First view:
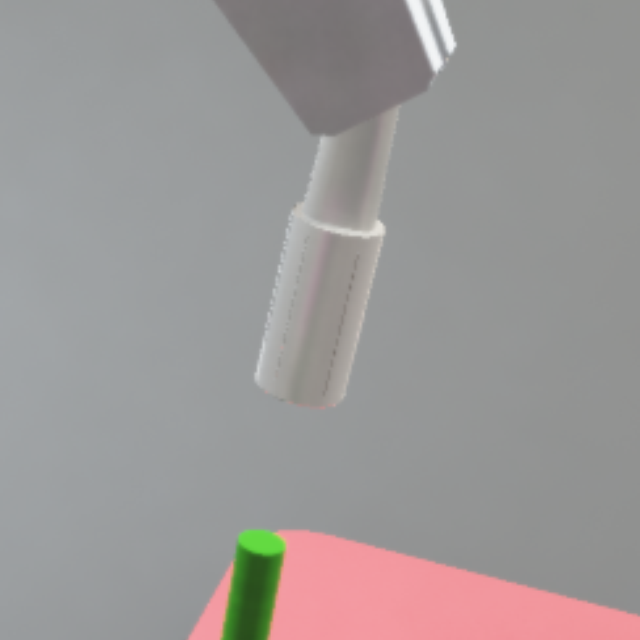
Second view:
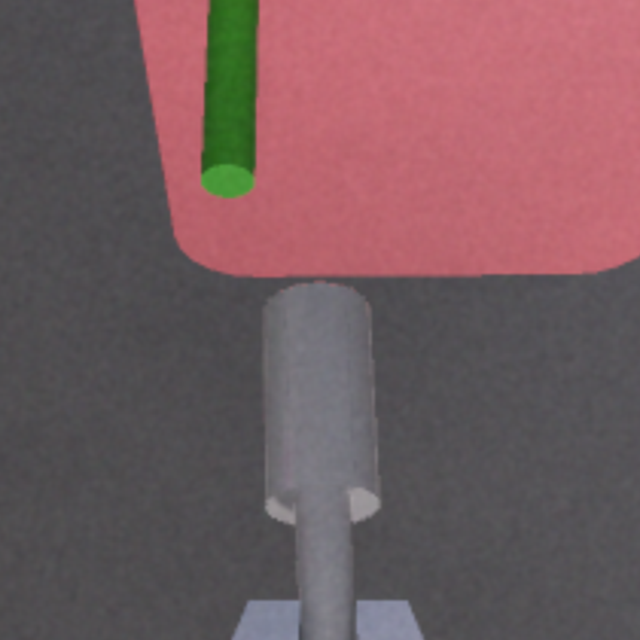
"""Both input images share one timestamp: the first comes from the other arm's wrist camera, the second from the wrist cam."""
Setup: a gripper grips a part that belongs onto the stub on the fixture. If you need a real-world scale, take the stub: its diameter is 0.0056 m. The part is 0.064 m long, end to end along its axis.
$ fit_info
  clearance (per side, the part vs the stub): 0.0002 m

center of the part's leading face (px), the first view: [299, 388]
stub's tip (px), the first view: [262, 541]
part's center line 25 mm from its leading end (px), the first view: [347, 181]
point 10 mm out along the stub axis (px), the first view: [276, 464]
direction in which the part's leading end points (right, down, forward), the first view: [-0.22, 0.87, 0.44]
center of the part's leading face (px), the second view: [316, 308]
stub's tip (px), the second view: [227, 181]
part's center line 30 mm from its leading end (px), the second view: [326, 604]
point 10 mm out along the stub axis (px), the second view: [225, 262]
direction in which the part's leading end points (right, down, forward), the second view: [-0.03, -0.89, 0.45]
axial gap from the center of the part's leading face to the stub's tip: 15.7 mm
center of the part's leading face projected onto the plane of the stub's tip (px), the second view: [315, 178]
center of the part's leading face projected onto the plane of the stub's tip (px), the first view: [277, 507]
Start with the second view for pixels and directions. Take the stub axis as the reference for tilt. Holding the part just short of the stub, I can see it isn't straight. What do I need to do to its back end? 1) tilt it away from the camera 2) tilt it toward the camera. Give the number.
2
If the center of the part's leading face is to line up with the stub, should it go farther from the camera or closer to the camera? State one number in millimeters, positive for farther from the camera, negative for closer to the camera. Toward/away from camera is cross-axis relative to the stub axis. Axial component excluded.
+0.8
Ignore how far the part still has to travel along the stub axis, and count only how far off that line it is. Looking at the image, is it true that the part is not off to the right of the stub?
No
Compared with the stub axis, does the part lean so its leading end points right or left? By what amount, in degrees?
left, 1.5 degrees
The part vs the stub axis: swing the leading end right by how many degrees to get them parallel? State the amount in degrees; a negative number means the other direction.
+1.5
